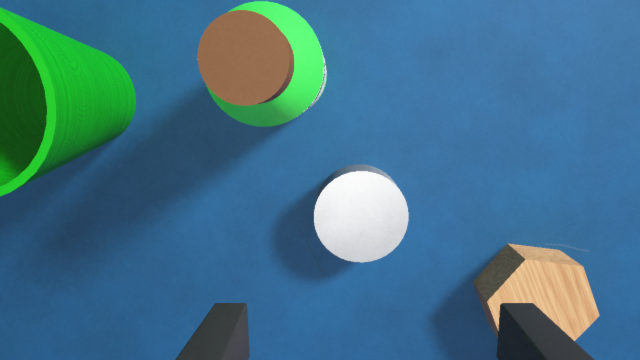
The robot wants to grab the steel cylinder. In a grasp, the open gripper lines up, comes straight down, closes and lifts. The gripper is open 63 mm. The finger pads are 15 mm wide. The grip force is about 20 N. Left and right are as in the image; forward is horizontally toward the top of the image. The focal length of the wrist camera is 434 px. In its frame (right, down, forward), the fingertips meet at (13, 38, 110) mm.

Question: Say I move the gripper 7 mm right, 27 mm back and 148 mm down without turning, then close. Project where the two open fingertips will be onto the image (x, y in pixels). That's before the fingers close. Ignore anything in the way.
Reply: (308, 240) and (414, 239)

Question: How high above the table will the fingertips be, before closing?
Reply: 5 mm

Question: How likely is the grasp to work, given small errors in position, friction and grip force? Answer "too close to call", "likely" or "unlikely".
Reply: too close to call
